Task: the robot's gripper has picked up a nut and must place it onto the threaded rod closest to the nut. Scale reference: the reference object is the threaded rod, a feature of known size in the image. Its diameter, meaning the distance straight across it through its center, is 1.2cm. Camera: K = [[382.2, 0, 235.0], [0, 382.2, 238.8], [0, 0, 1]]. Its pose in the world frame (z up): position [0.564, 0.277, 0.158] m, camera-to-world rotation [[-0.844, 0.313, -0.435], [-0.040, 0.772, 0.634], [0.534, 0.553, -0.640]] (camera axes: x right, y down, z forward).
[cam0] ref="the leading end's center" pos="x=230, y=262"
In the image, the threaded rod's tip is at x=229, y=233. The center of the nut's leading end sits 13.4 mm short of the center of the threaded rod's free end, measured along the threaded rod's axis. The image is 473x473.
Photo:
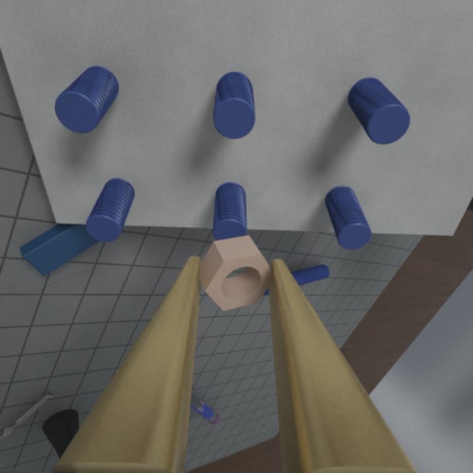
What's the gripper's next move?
Swing the nut's rear end 19 deg left and 4 deg away from the camera, pivoting on its leading end. Move the nut 1 mm towards the camera. Then push it straight on.
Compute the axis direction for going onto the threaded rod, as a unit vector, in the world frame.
[-0.53, 0.00, -0.85]
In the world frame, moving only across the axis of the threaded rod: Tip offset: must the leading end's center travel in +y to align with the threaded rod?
No
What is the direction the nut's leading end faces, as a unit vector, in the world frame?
[-0.23, 0.08, -0.97]
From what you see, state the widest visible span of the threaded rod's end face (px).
34 px
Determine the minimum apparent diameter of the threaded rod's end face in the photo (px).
26 px
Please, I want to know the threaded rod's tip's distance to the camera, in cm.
13.0 cm
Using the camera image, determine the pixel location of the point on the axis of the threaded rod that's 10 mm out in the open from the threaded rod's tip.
x=229, y=253
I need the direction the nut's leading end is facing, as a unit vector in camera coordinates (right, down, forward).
[-0.32, -0.55, 0.77]
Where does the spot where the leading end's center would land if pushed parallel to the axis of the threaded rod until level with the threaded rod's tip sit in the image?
x=231, y=236
